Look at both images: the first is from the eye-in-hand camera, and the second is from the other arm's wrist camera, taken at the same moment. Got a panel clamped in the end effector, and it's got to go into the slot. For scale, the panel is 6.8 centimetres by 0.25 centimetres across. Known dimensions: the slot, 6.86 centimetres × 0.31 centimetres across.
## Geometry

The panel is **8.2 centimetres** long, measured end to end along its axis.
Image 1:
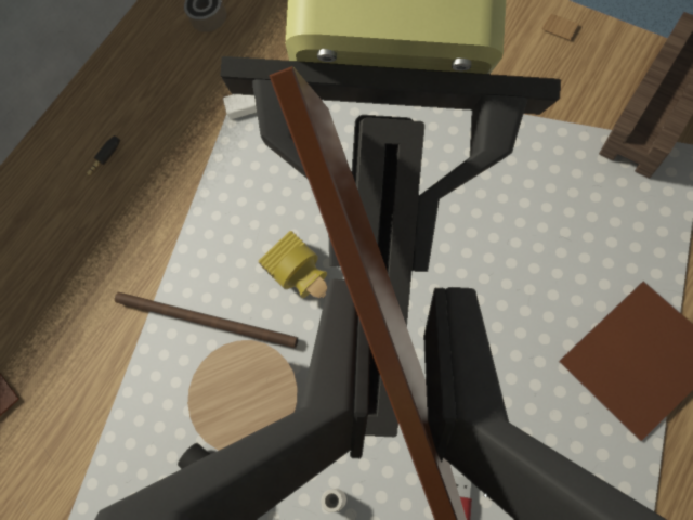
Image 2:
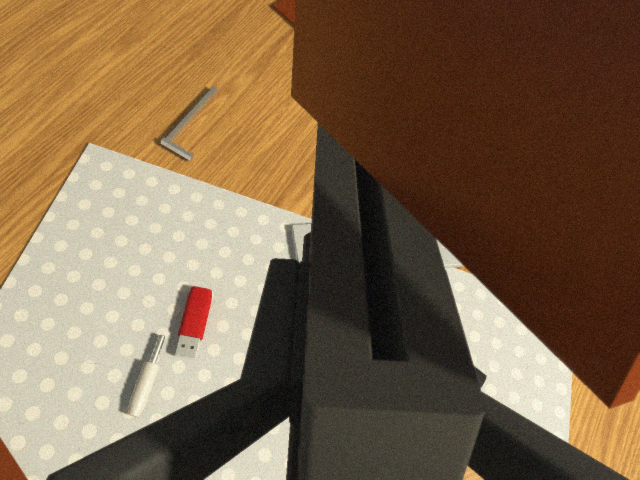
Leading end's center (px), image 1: (373, 249)
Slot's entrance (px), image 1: (381, 286)
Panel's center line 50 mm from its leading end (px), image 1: (382, 305)
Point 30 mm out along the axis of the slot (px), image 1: (389, 324)
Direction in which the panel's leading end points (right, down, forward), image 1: [0.01, -0.19, 0.98]
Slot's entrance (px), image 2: (368, 181)
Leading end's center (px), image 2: (398, 193)
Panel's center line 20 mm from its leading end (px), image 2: (428, 19)
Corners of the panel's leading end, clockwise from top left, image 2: (291, 98), (305, 97), (628, 397), (604, 406)
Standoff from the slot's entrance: 3.5 mm
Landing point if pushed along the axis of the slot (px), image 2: (394, 218)
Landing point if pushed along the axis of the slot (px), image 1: (372, 246)

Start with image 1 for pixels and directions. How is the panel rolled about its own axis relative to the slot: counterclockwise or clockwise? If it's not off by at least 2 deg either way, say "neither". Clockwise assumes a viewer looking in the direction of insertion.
Counterclockwise

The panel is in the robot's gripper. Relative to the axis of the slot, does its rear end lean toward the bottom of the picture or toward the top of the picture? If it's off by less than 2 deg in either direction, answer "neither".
neither

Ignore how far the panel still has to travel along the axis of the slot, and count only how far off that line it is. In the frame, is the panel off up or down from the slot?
up

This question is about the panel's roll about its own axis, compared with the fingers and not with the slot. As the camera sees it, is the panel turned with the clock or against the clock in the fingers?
against

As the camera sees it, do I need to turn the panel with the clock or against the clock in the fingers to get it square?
with

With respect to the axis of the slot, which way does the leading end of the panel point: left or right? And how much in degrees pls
Right, 1 deg

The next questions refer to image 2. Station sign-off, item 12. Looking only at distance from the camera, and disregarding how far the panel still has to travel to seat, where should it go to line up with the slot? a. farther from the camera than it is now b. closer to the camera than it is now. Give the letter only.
a

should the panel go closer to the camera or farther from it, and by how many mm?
farther from the camera, 9.3 mm

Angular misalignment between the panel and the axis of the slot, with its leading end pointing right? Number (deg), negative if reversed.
-1

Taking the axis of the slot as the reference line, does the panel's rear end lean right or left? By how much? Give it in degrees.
Right, 1 deg
